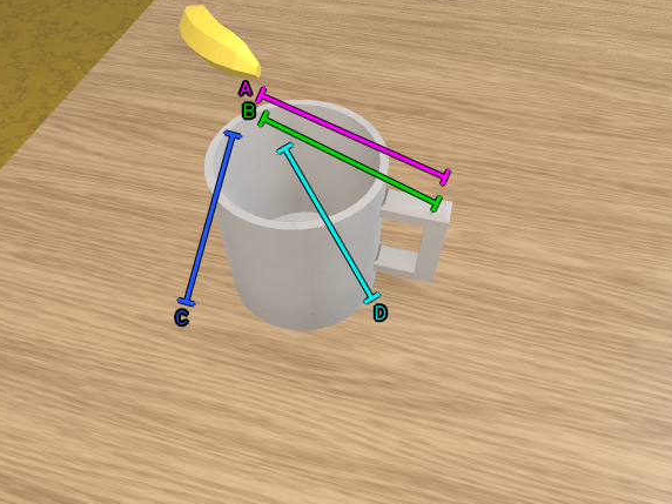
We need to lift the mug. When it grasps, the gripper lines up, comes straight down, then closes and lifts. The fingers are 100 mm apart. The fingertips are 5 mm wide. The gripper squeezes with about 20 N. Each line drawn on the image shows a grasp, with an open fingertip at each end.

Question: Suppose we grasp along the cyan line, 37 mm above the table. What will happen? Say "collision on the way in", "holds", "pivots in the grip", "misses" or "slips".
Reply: holds
